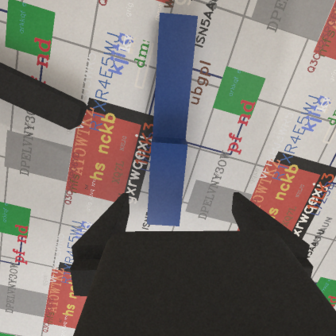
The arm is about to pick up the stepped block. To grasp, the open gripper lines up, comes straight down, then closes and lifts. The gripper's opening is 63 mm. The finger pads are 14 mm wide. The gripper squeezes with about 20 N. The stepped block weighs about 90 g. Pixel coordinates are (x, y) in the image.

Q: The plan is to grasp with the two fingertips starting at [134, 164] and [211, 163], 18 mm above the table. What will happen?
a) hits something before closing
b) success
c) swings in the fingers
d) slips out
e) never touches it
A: b
